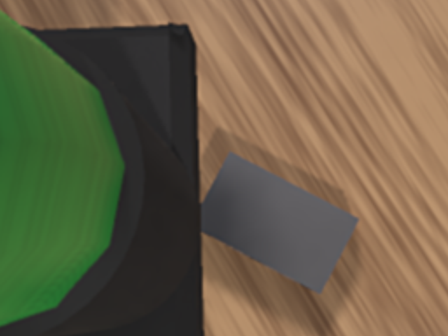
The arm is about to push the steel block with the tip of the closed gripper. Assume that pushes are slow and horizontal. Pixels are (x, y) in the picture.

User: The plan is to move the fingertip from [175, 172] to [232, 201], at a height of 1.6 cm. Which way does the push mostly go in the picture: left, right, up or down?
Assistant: right

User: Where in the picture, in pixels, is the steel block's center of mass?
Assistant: [275, 224]

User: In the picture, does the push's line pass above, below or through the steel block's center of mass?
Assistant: Through it

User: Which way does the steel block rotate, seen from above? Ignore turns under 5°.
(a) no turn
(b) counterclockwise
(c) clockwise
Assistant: a
